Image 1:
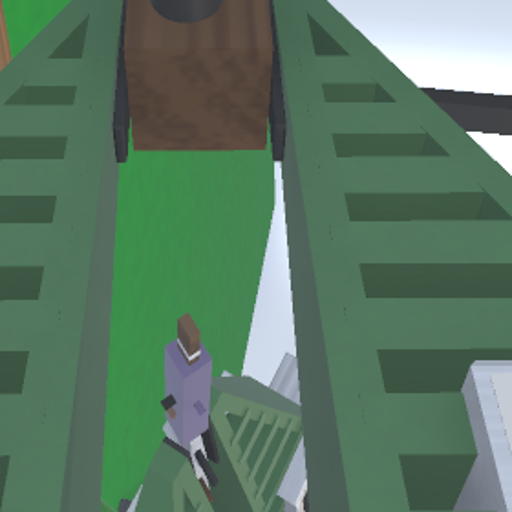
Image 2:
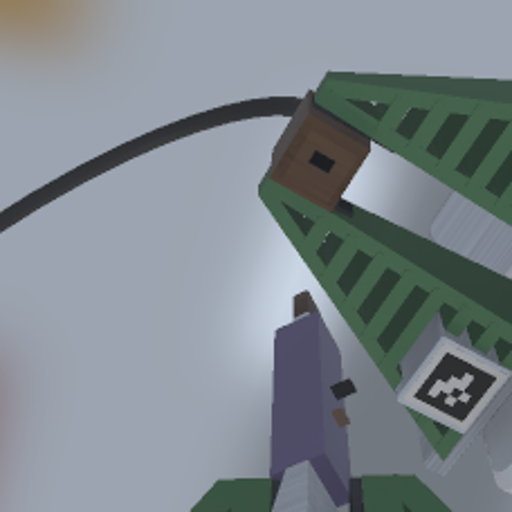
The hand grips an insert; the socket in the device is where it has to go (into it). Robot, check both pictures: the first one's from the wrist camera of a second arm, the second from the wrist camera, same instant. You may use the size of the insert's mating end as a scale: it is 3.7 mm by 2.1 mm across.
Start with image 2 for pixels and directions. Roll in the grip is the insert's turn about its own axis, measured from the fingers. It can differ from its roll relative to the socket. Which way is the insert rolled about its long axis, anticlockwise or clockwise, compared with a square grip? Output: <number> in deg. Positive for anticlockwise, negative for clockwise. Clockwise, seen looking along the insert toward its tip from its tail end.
25
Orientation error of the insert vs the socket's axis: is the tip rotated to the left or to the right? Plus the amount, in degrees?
Left, 1°
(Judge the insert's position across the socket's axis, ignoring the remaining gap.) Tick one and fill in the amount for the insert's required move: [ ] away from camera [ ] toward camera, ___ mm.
Away from camera, 2.3 mm
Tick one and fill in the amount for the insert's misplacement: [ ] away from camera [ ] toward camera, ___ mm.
Toward camera, 2.3 mm
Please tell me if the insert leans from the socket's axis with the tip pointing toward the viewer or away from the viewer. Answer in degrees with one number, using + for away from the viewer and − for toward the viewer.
1
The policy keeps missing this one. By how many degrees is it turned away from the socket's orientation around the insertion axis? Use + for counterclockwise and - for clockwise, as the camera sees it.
-33°
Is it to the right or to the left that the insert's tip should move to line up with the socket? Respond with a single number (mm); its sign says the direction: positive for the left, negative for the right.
-2.0
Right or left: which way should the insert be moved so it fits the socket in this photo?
right
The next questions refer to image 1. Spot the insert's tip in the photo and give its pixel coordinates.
(189, 325)
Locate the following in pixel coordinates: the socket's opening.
(189, 106)
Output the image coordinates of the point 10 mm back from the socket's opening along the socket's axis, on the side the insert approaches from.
(190, 157)
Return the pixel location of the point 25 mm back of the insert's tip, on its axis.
(187, 390)
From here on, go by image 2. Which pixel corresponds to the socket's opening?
(321, 162)
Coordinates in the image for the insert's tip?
(306, 303)
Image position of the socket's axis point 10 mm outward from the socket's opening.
(322, 181)
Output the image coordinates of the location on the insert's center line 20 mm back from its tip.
(308, 383)
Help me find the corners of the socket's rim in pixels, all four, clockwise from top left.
(315, 150), (335, 162), (328, 173), (308, 162)
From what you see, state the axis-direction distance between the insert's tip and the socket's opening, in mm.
61.5 mm
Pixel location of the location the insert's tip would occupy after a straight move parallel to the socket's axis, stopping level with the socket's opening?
(311, 149)
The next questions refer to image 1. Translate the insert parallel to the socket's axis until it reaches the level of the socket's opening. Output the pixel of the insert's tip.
(181, 86)
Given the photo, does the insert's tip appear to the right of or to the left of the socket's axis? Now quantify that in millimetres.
Left, 0.9 mm
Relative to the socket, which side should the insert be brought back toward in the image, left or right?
Right
